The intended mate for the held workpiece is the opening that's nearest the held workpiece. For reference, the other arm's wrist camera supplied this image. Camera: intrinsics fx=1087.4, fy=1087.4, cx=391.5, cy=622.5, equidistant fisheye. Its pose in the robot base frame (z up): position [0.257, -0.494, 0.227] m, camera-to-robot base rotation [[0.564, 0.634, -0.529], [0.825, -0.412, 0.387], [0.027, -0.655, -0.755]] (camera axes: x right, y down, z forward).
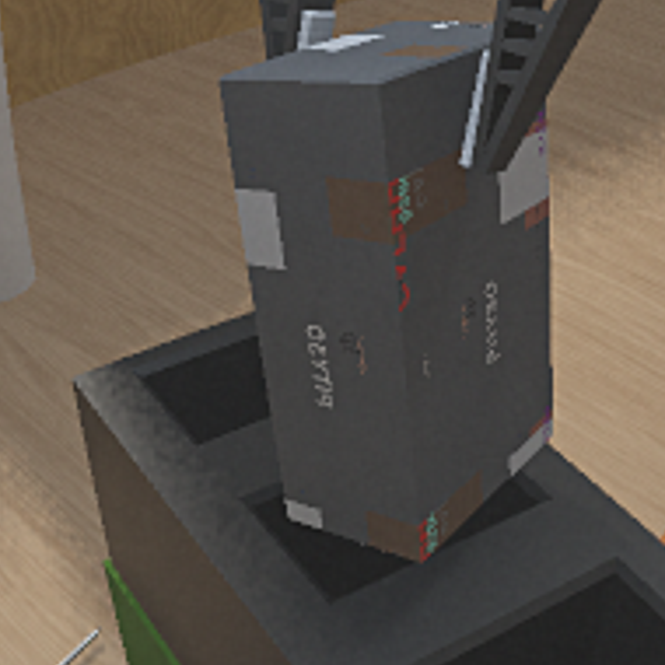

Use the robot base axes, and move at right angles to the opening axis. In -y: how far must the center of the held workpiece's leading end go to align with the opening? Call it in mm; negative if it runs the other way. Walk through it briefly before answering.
Move right ≈ -5.9 mm, along [0.60, 0.80, 0.00]
Move away from the camera ≈ 1.6 mm, along [-0.80, 0.60, 0.00]
y: -5.9 × 0.8 + 1.6 × 0.6 = -3.8 mm
Answer: 3.8
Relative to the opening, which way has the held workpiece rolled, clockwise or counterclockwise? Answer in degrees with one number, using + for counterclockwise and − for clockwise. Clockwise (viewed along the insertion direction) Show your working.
Across its lower end, its midline runs from (367, 460) to (489, 495)
Matched to the opening, that would run from (385, 449) to (471, 508)
So it's rolled about 22° counterclockwise
Answer: 22
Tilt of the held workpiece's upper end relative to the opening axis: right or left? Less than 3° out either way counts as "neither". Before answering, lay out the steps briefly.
Lower end at (426, 477)
50 mm back along its center line: (407, 247)
If it were straight, that would be at (440, 264)
The difference has a component of 33.5 px left
At about 5.63 px/mm, that's 33.5 / 5.63 = 6.0 mm
Its upper end leans asin(6.0 / 50) = 7° that way, so its lower end points right
Answer: Left
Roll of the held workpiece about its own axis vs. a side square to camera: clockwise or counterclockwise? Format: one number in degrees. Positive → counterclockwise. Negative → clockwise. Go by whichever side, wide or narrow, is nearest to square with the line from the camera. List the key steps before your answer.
Across its lower end, its midline runs from (367, 460) to (489, 495)
Square to the camera, that would run from (353, 483) to (499, 471)
So it's rolled about 35° clockwise
Answer: -35
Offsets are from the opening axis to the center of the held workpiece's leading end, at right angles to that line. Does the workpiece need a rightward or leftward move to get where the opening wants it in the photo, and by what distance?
Leftward, 5.9 mm
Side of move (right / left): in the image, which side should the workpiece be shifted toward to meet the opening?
Left
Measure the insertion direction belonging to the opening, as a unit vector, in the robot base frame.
[0.00, 0.00, -1.00]
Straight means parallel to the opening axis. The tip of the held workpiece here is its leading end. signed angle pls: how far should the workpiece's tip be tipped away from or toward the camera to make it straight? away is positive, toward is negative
+9°
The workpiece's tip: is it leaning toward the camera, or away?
toward
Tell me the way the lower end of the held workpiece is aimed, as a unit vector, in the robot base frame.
[0.19, 0.00, -0.98]
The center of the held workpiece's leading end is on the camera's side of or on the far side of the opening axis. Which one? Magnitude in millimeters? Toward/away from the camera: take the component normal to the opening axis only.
1.6 mm to the camera's side
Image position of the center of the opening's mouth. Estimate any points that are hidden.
(396, 497)
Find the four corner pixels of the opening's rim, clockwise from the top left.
(251, 499), (450, 416), (540, 496), (332, 594)
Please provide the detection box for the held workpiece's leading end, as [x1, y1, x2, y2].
[293, 408, 548, 563]
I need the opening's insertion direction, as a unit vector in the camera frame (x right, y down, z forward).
[-0.03, 0.66, 0.76]
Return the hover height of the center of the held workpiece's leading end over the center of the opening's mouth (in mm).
7.5
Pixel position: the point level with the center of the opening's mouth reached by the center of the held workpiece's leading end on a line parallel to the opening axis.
(424, 503)
